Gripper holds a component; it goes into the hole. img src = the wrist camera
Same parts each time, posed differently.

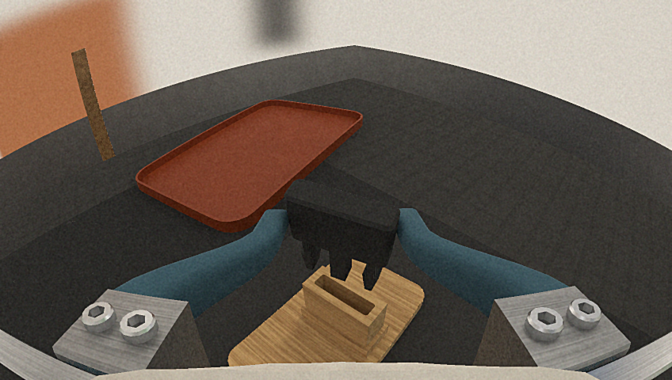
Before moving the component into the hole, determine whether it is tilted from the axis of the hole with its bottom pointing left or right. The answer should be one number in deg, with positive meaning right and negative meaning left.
0

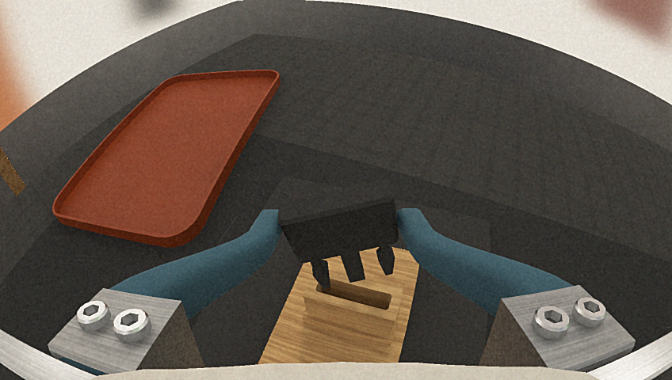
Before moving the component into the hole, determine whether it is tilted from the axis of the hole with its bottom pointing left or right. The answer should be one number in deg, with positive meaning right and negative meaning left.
+11

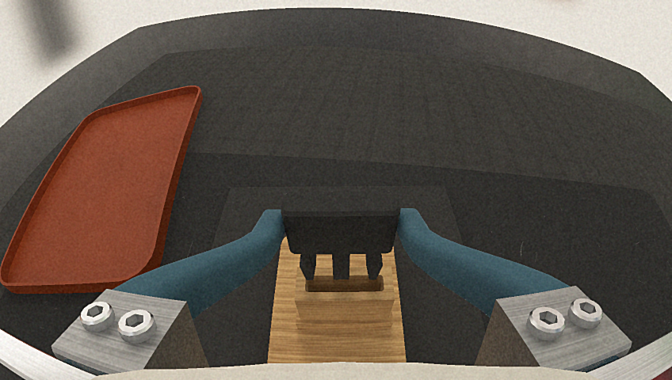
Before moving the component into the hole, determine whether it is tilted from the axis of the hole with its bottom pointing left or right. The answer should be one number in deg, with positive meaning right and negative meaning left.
0

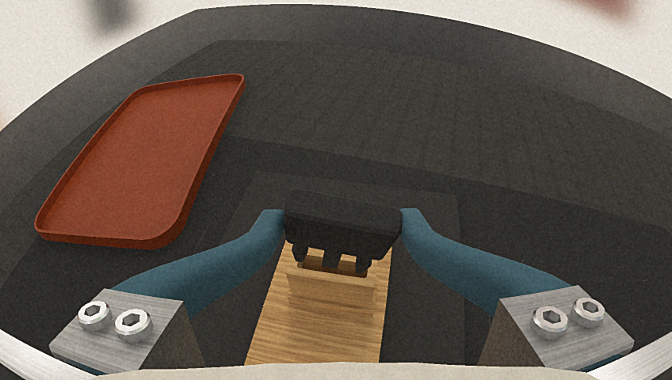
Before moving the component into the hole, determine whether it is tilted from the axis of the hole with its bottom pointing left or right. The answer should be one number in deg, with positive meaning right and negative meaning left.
-7

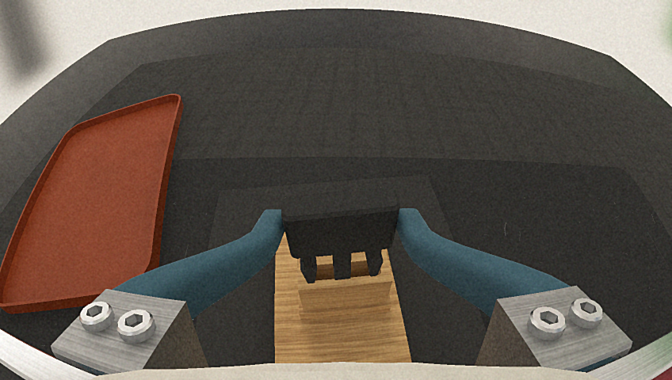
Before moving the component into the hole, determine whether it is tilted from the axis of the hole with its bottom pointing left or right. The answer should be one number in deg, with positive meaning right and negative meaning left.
0

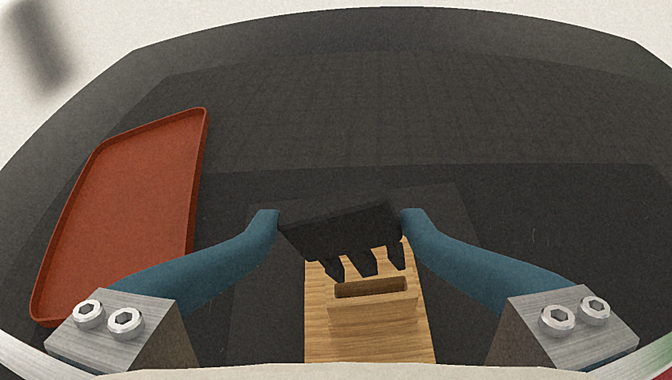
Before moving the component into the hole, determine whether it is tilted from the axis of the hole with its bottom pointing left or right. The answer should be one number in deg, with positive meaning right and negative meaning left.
+16

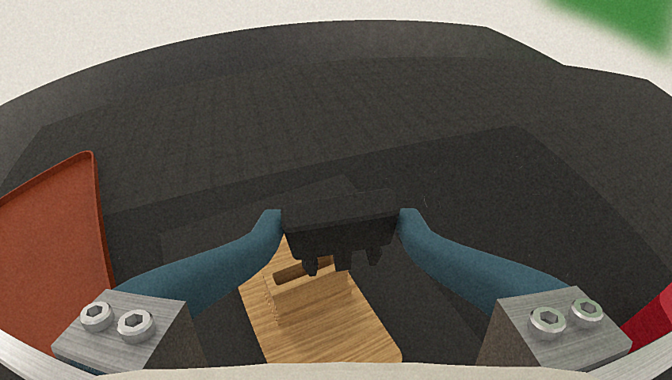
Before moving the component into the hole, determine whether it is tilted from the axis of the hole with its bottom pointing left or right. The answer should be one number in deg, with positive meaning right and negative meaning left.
+3

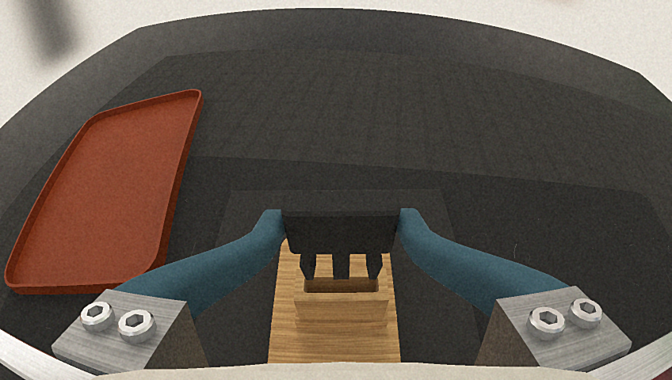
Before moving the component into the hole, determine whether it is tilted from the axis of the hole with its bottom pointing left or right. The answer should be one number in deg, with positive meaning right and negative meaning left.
0
